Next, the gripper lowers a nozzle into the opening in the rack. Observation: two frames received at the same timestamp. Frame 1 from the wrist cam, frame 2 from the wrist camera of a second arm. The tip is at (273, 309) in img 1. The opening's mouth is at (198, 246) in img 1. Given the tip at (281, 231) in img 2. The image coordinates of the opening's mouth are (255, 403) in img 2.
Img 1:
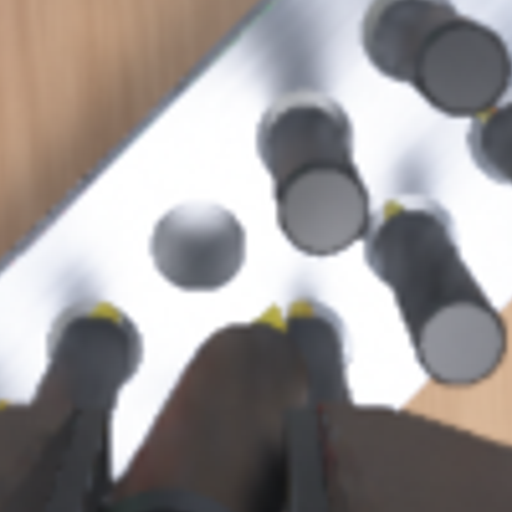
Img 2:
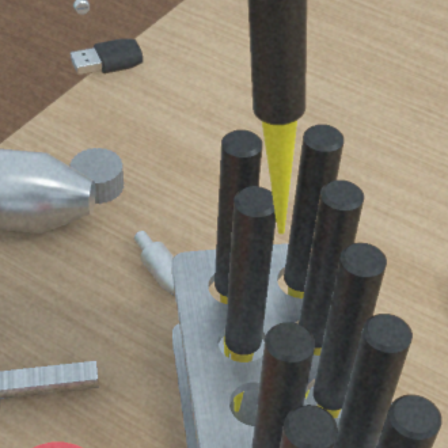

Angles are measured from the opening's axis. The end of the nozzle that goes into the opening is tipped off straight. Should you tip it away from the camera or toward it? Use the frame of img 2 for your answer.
toward
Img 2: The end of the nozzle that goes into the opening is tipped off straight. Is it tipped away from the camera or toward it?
away
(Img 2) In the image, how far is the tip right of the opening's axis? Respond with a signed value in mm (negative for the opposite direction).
1.2
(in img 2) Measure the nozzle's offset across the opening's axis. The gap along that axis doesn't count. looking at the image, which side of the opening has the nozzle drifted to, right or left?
right
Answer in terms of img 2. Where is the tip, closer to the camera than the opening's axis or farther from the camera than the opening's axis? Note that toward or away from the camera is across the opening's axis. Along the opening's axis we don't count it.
Farther
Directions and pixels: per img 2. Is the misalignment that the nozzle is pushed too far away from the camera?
Yes
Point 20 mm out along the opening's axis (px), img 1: (194, 273)
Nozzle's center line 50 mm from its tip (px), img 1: (238, 404)
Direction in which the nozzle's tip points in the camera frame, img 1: [0.10, 0.08, 0.99]
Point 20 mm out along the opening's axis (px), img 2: (260, 363)
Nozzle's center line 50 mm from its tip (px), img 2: (278, 66)
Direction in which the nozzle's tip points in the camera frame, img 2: [0.07, 0.61, 0.79]
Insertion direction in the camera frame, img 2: [-0.03, 0.63, 0.77]
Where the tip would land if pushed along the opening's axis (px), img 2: (263, 373)
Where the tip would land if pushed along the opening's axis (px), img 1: (267, 217)
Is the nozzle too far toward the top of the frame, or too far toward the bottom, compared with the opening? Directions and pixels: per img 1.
Too far toward the top
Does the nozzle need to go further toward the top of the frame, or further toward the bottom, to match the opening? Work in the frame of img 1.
Further toward the bottom
